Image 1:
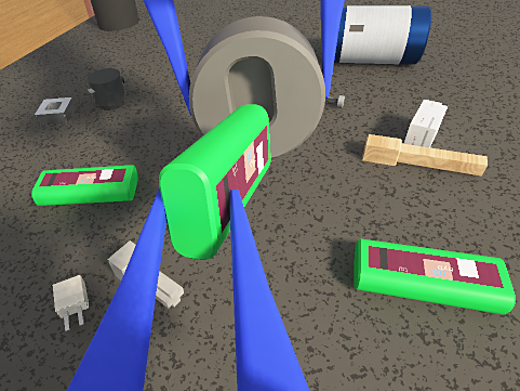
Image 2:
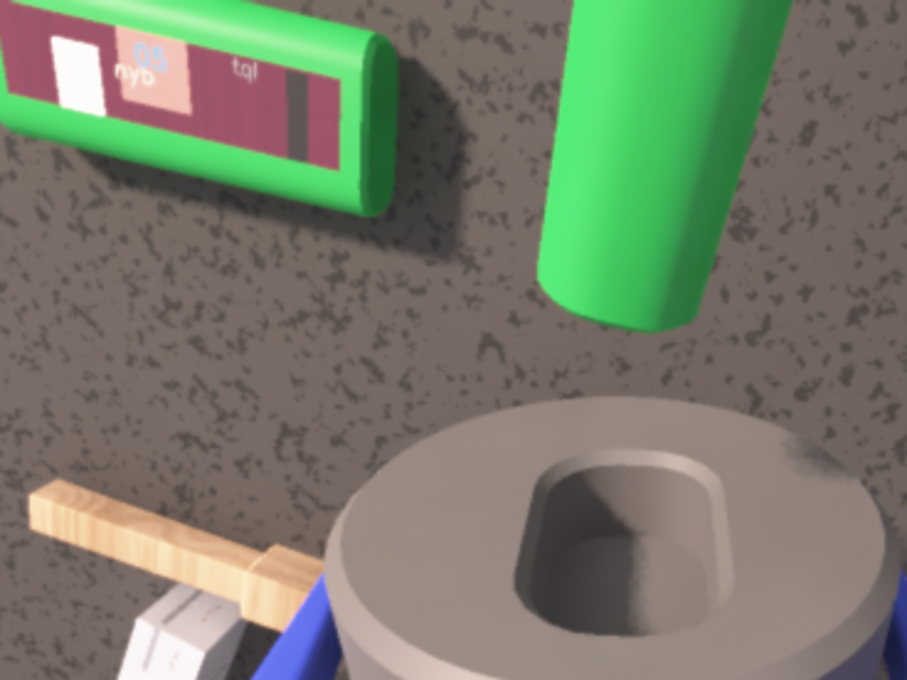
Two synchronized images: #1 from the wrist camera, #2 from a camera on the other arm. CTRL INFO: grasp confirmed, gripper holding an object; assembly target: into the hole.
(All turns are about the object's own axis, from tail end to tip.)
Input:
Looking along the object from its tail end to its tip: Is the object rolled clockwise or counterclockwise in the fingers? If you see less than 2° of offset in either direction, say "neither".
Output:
counterclockwise
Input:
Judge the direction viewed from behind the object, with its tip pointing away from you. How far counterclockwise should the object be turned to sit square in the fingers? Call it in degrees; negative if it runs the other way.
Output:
-8
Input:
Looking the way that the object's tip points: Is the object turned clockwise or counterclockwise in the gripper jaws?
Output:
counterclockwise
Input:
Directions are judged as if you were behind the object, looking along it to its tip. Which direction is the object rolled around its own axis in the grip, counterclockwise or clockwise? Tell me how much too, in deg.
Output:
counterclockwise, 8°
